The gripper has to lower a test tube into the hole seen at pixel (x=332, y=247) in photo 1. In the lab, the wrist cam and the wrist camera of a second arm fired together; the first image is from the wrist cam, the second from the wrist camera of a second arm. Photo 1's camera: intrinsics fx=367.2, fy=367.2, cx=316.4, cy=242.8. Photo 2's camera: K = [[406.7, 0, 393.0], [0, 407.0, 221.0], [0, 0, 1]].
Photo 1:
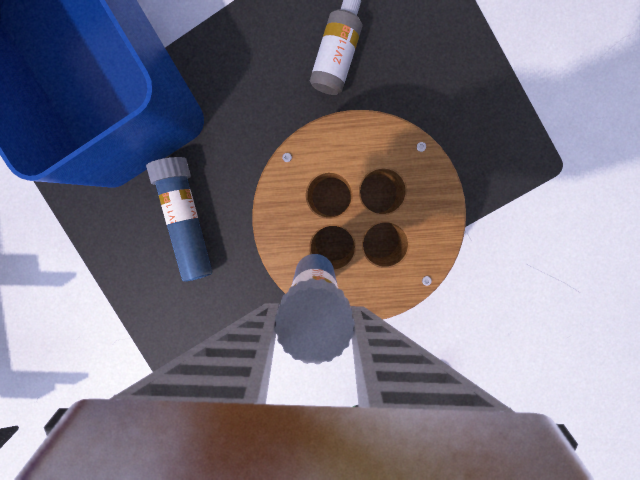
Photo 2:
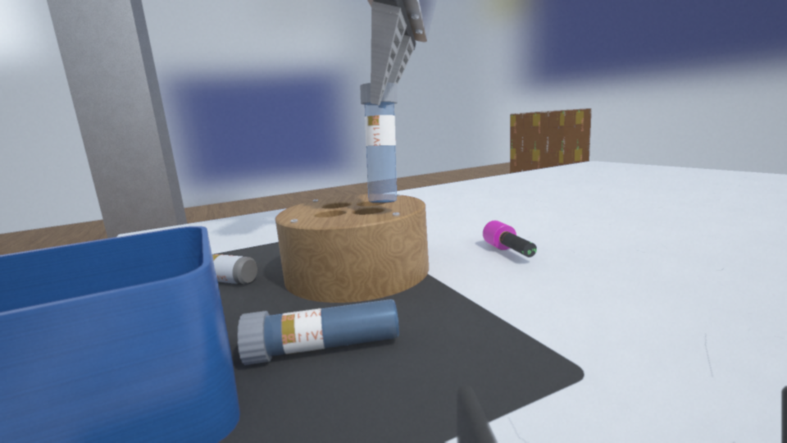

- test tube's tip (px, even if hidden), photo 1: (314, 272)
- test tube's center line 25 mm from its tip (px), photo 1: (314, 283)
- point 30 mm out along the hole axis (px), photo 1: (330, 254)
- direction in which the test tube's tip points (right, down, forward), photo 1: [-0.01, -0.14, 0.99]
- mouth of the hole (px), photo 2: (368, 210)
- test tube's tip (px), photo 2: (382, 201)
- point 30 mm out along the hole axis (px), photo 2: (365, 171)
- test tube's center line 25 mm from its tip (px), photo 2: (381, 167)
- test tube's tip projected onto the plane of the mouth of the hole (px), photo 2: (383, 212)
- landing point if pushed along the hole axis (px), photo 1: (315, 269)
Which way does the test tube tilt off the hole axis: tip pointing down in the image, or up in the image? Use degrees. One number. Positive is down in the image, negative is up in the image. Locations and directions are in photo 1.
-2.1
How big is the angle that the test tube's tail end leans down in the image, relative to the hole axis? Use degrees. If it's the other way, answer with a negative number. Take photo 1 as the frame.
2.1
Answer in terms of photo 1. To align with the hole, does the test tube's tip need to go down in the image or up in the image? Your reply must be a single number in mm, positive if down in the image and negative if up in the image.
-12.7
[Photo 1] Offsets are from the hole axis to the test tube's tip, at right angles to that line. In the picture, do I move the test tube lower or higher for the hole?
Move it higher in the picture.
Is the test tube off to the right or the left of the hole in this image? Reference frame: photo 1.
The left
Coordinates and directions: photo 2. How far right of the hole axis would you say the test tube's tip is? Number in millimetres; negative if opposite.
11.1
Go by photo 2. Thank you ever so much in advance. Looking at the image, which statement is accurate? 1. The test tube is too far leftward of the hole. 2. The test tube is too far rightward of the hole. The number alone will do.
2
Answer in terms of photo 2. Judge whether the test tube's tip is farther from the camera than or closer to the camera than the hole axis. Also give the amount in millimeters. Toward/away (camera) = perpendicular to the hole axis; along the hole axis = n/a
11.3 mm closer
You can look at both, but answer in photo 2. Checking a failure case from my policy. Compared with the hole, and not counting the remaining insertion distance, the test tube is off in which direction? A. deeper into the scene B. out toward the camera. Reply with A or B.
B
